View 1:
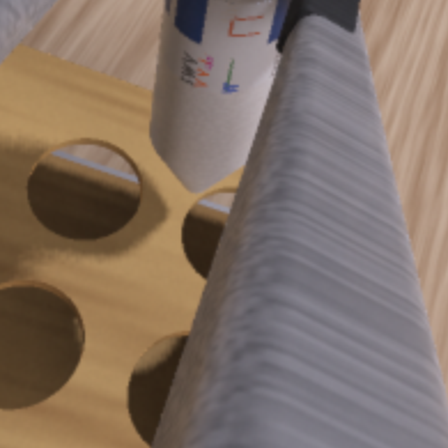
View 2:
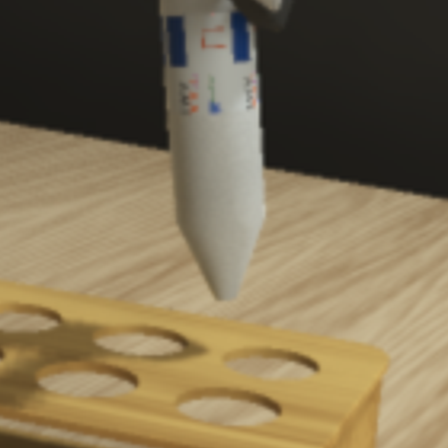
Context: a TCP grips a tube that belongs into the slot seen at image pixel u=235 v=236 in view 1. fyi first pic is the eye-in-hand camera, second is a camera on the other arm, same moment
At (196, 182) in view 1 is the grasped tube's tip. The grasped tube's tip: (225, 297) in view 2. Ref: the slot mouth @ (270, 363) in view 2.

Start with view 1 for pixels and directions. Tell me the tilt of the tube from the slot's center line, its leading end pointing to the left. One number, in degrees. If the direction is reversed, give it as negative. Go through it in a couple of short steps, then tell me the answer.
Leading end at (196, 182)
30 mm back along its center line: (214, 85)
If it were straight, that would be at (241, 95)
The difference has a component of 28.6 px to the left
At about 5.95 px/mm, that's 28.6 / 5.95 = 4.8 mm
Its back end leans asin(4.8 / 30) = 9° that way, so its leading end points to the right
Answer: -9

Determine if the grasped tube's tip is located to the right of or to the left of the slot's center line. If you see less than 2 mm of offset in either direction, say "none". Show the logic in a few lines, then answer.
Leading end at (196, 182), slot at (235, 236)
Gap along the axis ≈ 12.4 mm
Pushed straight in, it lands at (180, 212)
Its miss has a component of 59.7 px to the left
Scale that way ≈ 5.08 px/mm
Offset = 59.7 / 5.08 = 11.8 mm
Answer: left
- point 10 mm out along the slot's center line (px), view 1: (249, 213)
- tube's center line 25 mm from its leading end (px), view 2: (218, 184)
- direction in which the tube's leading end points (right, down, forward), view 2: [0.06, 0.99, 0.12]
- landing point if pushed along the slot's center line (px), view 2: (220, 352)
